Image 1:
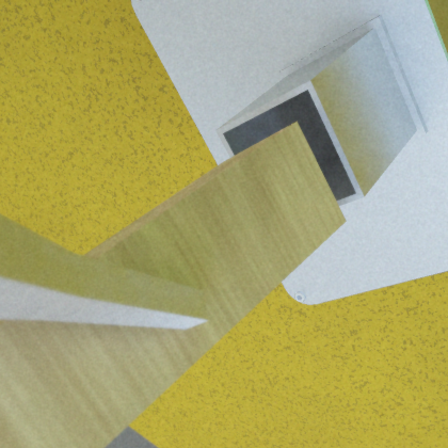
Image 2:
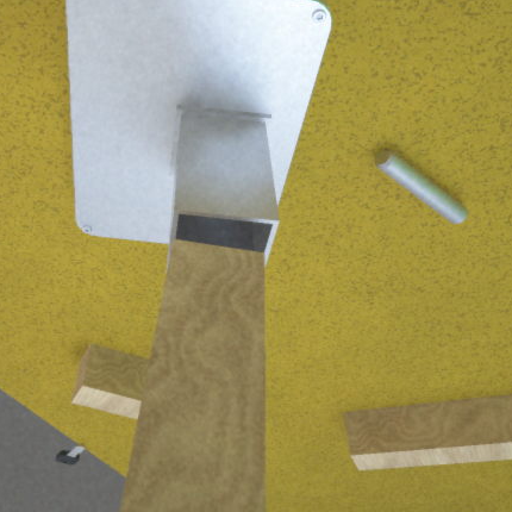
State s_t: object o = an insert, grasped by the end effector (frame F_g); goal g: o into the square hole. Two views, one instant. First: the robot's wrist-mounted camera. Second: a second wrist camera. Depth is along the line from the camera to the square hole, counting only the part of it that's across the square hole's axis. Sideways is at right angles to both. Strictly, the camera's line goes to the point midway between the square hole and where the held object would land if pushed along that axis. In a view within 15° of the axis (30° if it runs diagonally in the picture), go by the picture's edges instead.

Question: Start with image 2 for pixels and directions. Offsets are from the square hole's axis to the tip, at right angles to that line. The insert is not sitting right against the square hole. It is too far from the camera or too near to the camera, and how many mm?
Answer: Too far from the camera, by 4.4 mm.

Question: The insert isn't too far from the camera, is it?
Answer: Yes, it is.

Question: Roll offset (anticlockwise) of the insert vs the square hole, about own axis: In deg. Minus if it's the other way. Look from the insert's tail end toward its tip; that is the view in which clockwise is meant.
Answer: 3

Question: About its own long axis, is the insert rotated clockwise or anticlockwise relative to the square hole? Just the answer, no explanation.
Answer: Anticlockwise

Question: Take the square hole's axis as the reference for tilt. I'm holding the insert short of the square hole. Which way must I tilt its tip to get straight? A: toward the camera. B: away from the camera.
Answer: A

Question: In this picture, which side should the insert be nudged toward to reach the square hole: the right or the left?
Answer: It should be nudged toward the right.

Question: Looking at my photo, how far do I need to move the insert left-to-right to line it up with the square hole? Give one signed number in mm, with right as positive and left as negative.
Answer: +1.5 mm

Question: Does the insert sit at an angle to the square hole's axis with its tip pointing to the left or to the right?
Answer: Right

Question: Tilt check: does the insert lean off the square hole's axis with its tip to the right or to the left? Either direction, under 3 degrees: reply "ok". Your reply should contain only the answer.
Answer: Right
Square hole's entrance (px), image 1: (288, 162)
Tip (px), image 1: (282, 190)
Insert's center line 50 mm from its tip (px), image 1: (161, 285)
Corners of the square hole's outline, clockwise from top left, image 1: (222, 133), (307, 89), (356, 193), (271, 225)
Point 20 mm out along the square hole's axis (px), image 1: (253, 196)
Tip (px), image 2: (214, 275)
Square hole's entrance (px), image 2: (219, 248)
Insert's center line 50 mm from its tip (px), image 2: (196, 465)
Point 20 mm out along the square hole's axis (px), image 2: (220, 308)
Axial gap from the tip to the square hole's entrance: 6.6 mm
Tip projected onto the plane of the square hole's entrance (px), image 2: (214, 257)
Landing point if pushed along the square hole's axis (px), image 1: (293, 179)
